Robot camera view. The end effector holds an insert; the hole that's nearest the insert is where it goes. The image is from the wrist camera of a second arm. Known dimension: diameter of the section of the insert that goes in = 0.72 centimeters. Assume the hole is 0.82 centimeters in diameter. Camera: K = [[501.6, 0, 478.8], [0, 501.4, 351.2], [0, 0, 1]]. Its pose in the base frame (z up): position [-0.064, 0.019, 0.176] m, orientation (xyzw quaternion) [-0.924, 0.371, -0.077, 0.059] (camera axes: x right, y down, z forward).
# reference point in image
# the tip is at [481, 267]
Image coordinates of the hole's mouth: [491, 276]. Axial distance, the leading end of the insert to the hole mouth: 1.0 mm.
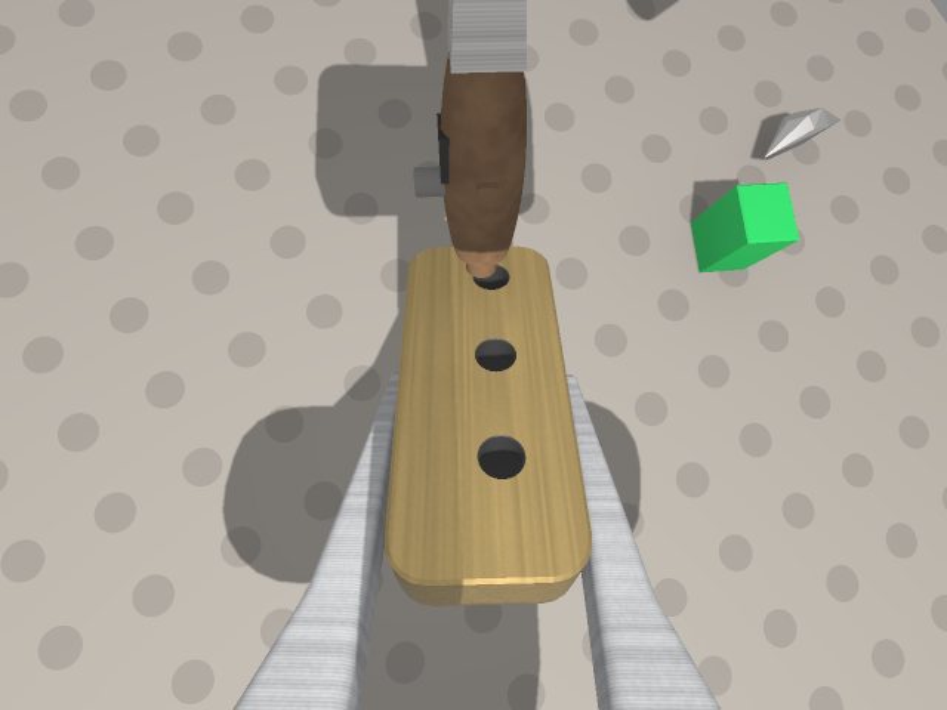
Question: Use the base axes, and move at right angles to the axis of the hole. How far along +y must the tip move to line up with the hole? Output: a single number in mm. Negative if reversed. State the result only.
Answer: -2.8
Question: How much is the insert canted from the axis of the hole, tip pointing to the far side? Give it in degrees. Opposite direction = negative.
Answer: 0
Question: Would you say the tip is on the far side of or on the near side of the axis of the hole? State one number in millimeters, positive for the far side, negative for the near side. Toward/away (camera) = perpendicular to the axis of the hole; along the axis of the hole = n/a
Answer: 1.8
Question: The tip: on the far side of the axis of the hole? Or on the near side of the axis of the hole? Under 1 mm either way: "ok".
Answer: Far side
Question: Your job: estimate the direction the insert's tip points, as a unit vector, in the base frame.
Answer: [-0.27, -0.39, -0.88]
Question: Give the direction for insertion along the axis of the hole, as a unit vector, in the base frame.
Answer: [-0.27, -0.39, -0.88]
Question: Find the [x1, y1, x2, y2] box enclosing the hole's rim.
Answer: [473, 264, 508, 289]
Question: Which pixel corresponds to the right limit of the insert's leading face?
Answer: [496, 268]
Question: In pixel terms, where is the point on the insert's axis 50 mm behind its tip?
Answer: [485, 29]
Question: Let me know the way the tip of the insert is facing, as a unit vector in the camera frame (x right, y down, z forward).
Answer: [-0.01, 0.61, 0.79]
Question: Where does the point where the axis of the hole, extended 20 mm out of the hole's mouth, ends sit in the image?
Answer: [494, 204]
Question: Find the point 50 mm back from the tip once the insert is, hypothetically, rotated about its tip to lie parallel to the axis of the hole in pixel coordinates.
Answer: [485, 29]
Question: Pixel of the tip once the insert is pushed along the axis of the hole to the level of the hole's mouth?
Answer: [481, 270]
